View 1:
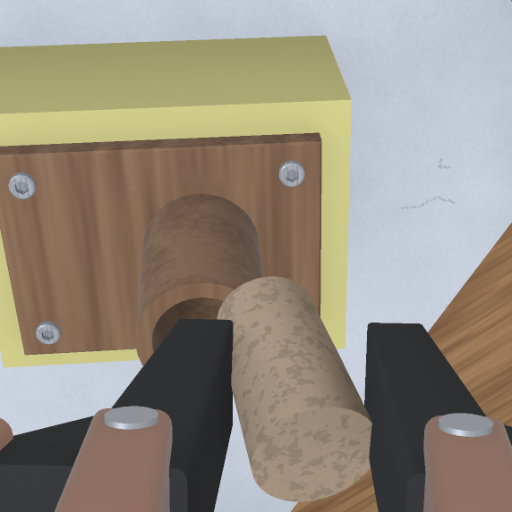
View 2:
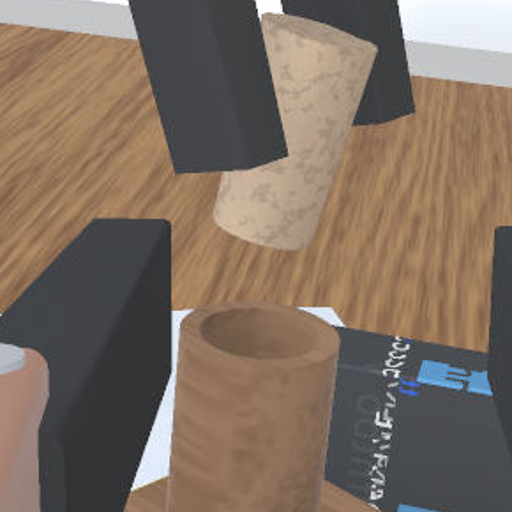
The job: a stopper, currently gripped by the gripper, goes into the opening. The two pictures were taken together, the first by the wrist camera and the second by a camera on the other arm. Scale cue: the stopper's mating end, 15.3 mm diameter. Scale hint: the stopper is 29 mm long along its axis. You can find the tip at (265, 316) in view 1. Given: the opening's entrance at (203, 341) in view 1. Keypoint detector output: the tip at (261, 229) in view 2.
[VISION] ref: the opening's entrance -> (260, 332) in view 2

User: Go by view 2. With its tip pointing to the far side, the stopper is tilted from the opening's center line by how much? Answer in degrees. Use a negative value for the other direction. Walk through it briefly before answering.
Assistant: If it were straight, the stopper would be seen about 70° from end-on
It's seen about 73° from end-on
Its rear end leans 73 - 70 = 3° to the far side, so its tip points to the near side
Answer: -3
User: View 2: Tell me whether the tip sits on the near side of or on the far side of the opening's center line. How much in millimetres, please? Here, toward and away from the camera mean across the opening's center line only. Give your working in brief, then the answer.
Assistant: View 2: tip at (261, 229), opening at (260, 332)
View 1: tip at (265, 316), opening at (203, 341)
Let g be the gap along the axis, d the offset away from view 2's camera, and s the offset to the right in view 2
s ≈ -1.1 mm
In view 2 it looks 14.4 mm out along the axis: 0.91 g + 0.41 d = 14.4
In view 1 it looks -3.4 mm out along the axis: 0.55 g - 0.59 d + 0.59 s = -3.4
Solving: g = 9.7 mm, d = 13.7 mm
Answer: Far side, 13.7 mm
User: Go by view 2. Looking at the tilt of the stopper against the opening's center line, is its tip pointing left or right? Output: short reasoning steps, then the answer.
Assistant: Tip at (261, 229)
20 mm back along its center line: (301, 93)
If it were straight, that would be at (275, 90)
The difference has a component of 26.7 px right
At about 7.41 px/mm, that's 26.7 / 7.41 = 3.6 mm
Its rear end leans asin(3.6 / 20) = 10° that way, so its tip points left
Answer: Left
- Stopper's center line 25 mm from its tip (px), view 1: (308, 435)
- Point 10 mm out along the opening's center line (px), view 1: (204, 378)
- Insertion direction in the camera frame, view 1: [-0.08, -0.55, 0.83]
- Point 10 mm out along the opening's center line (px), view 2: (266, 263)
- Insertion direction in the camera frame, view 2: [-0.10, 0.93, 0.36]
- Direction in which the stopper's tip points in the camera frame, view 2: [-0.28, 0.91, 0.30]
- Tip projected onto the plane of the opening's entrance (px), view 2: (255, 292)
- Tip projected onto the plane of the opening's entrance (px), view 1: (261, 283)
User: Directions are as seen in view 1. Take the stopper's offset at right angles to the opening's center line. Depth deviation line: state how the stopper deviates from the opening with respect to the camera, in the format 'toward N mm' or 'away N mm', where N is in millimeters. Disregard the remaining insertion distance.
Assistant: toward 9.9 mm
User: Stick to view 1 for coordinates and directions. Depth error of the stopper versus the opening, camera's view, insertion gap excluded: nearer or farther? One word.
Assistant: nearer
